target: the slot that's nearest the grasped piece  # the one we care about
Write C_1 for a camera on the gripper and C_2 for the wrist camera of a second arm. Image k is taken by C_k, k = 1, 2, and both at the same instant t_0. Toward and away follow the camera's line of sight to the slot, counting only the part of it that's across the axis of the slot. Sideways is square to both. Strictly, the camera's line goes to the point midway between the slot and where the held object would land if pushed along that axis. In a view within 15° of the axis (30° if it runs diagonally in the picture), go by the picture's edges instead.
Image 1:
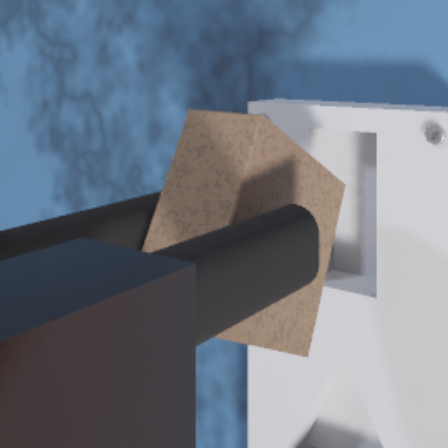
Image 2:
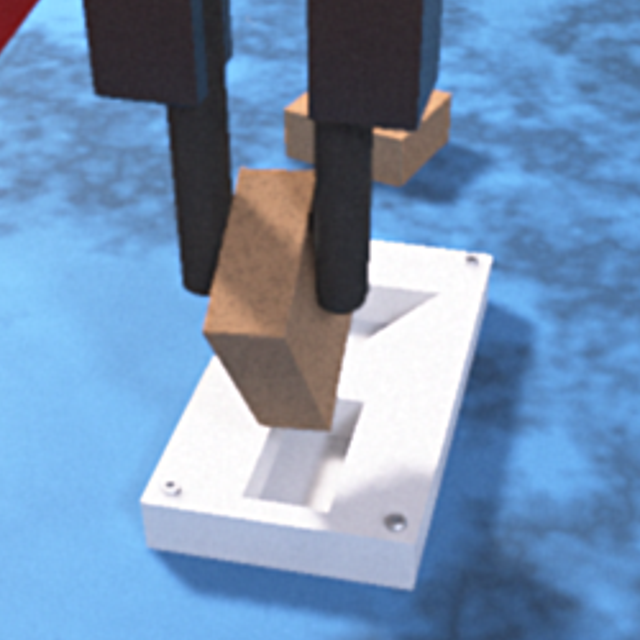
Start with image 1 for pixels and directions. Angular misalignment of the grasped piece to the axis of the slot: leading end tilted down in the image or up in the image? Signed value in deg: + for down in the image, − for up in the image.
21
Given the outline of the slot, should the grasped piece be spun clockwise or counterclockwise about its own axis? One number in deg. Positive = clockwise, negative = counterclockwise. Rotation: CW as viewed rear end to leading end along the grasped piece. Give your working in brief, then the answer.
Across its leading end, its midline runs from (274, 349) to (314, 181)
Matched to the slot, that would run from (274, 349) to (314, 181)
So it's rolled about 0°
Answer: 0
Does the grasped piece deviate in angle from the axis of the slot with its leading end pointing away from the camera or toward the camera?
Away
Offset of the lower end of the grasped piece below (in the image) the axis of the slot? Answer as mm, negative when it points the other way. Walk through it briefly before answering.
Leading end at (295, 260), slot at (341, 210)
Gap along the axis ≈ 22.4 mm
Pushed straight in, it lands at (343, 237)
Its miss has a component of 25.8 px down in the image
Scale that way ≈ 3.84 px/mm
Offset = 25.8 / 3.84 = 6.7 mm
Answer: 6.7
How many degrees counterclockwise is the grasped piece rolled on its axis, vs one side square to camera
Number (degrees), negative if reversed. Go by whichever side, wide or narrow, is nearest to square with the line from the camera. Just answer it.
13
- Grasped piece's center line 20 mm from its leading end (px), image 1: (257, 241)
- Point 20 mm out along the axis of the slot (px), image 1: (299, 227)
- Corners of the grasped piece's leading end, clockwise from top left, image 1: (284, 177), (346, 185), (308, 357), (242, 340)
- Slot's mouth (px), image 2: (305, 447)
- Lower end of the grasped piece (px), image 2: (310, 354)
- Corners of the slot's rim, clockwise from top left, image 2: (285, 389), (366, 400), (328, 511), (240, 498)
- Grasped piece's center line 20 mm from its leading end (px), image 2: (290, 311)
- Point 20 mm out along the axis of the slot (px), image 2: (304, 381)
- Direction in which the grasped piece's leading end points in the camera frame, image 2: [0.18, 0.34, 0.92]
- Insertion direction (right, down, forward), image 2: [-0.02, 0.73, 0.69]
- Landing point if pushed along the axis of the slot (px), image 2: (311, 428)
